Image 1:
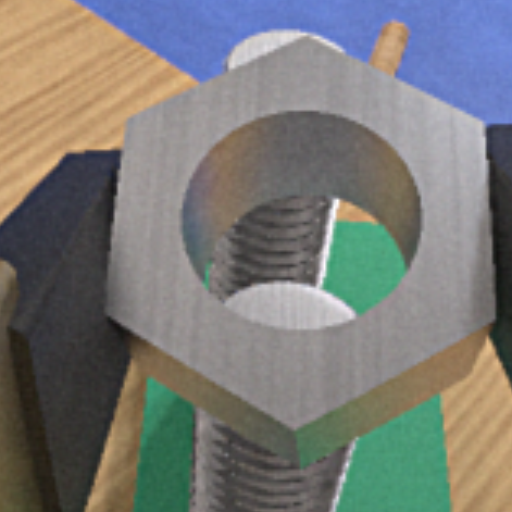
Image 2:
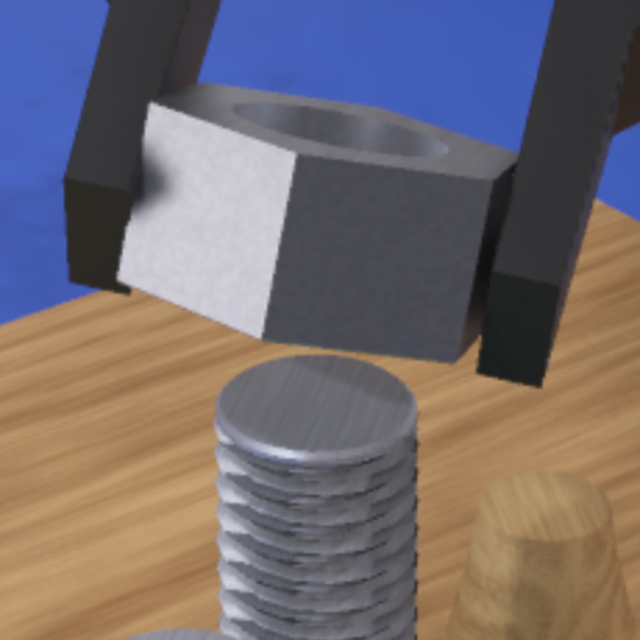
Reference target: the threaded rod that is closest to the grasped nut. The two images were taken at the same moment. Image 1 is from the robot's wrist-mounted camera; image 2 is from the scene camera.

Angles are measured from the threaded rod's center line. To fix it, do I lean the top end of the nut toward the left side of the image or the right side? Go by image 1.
Right side
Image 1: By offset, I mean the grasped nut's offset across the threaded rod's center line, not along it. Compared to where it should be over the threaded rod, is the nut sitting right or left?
right
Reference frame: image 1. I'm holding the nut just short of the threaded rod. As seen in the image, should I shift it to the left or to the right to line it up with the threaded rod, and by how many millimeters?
To the left, 0.9 mm
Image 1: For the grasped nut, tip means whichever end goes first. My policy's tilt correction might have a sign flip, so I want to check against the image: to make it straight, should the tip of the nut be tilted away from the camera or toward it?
The tip should be tilted toward the camera.
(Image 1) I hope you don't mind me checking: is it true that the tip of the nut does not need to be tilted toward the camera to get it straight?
No
